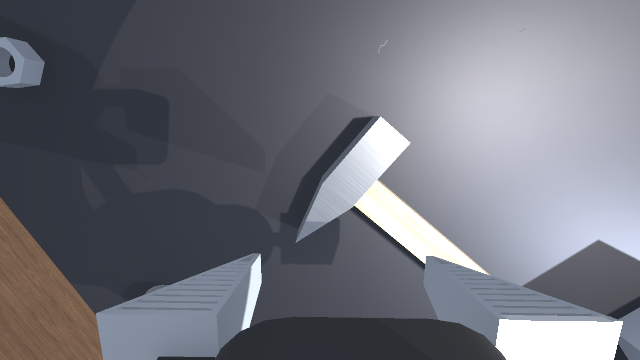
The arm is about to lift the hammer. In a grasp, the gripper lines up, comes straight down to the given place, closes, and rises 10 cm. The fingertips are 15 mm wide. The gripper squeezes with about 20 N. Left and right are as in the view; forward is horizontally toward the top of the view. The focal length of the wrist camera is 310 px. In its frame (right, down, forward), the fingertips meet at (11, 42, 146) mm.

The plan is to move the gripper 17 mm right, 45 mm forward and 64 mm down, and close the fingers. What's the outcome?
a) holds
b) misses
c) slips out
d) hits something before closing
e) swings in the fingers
a
